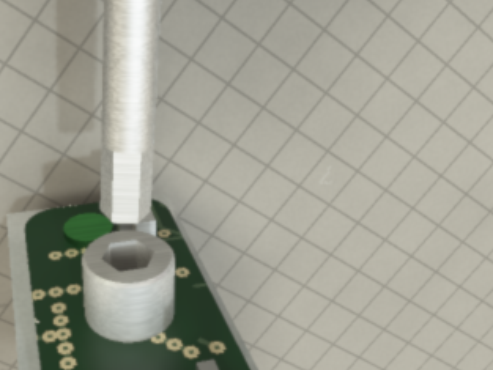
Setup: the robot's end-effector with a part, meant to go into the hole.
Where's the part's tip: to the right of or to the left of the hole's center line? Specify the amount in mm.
0 mm

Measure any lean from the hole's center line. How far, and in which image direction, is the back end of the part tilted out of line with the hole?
3° to the right

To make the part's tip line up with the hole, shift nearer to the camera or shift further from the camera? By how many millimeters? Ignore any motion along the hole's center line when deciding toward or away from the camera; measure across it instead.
Nearer, 2 mm

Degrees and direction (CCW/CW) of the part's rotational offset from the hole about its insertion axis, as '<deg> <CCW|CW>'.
13 CW

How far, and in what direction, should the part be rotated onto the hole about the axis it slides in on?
13 degrees counterclockwise

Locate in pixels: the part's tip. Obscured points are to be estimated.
(125, 213)

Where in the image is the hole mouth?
(128, 255)

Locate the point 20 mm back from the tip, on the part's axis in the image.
(130, 63)

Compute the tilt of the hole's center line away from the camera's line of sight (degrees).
54 degrees

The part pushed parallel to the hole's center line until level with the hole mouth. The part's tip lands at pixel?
(126, 247)

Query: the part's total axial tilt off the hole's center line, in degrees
3 degrees
